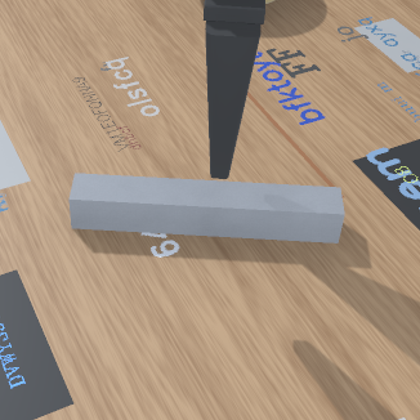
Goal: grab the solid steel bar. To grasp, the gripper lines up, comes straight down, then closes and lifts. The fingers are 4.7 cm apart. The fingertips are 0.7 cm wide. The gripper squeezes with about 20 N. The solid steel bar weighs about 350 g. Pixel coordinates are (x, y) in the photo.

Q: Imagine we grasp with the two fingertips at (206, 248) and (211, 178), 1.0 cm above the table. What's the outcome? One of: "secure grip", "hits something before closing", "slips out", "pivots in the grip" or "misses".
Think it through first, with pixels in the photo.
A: Way in: clear.
The fingers overlap it by 0.9 cm from their tips.
Width at the pads: 1.7 cm
Once gripped, the pads press on it head-on.
Weight: about 350 g
Center of mass: (205, 207), 0.2 cm horizontally from the middle of where it's gripped
The pads can hold that.
Answer: secure grip
